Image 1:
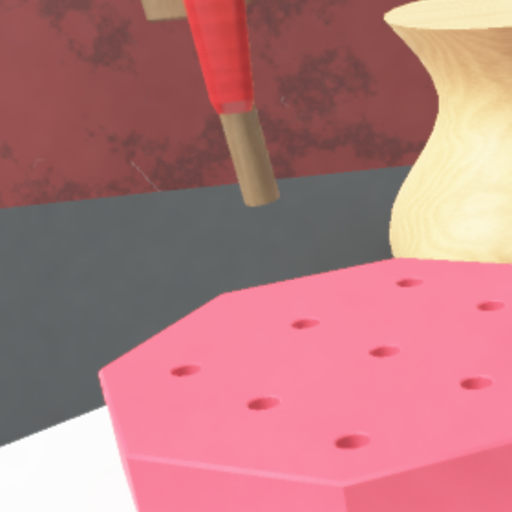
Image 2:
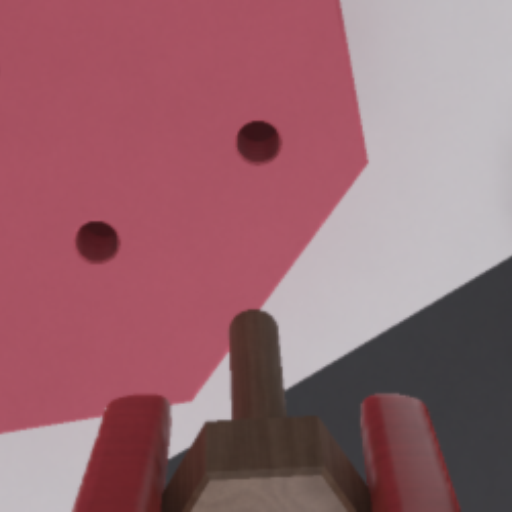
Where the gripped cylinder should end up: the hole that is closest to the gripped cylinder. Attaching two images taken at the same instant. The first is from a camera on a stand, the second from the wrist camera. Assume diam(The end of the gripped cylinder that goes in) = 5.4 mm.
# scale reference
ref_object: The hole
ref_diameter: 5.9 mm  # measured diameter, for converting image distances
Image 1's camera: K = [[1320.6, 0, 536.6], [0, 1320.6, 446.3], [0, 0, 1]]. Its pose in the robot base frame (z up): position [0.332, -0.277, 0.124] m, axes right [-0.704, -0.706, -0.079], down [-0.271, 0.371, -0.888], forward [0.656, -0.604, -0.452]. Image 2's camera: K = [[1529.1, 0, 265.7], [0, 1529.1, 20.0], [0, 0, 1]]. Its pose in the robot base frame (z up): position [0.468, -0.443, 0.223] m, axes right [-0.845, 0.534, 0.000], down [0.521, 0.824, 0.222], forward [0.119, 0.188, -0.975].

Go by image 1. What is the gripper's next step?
Tilt the gripped cylinder's back end 5° right and 2° away from the camera, pivoting on its leading end. Shift the gripped cylinder 7.8 mm right. Then guide it straight in.
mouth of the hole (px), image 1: x=352, y=440
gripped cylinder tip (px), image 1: x=262, y=199
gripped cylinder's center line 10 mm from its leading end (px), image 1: x=244, y=136
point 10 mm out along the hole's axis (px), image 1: x=344, y=386
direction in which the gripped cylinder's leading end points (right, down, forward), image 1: [0.16, 0.85, 0.50]
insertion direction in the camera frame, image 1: [0.08, 0.89, 0.45]
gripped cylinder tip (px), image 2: x=253, y=331
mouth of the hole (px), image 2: x=257, y=142
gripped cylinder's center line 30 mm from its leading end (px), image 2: x=264, y=501
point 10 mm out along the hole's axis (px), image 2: x=257, y=165
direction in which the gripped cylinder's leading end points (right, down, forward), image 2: [-0.04, -0.31, 0.95]
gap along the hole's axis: 43.0 mm
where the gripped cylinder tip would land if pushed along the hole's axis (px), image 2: x=256, y=197
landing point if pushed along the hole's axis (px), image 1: x=306, y=447
